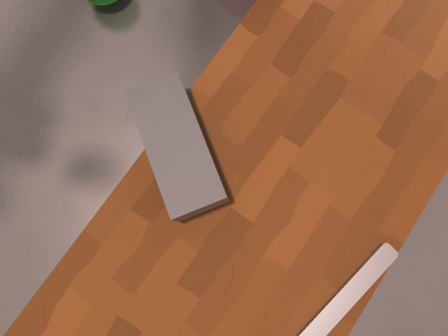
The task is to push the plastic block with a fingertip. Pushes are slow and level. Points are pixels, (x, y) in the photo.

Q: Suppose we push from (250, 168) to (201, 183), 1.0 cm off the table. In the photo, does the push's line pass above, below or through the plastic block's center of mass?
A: Below it

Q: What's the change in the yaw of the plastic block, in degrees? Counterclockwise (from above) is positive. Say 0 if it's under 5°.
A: -21
